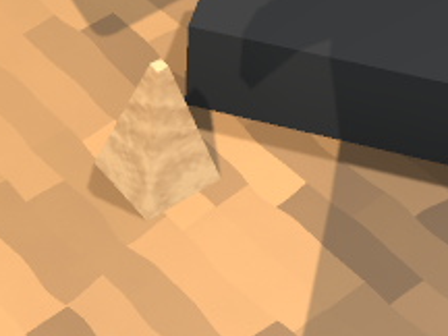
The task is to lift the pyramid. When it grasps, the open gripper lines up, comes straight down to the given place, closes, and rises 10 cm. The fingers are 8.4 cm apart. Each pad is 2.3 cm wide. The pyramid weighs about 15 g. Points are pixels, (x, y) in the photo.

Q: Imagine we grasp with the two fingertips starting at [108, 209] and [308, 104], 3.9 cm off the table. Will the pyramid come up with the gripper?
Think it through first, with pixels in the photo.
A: Way in: clear.
Between the pads: nothing. They close 1.2 cm to the side of it.
Answer: No.
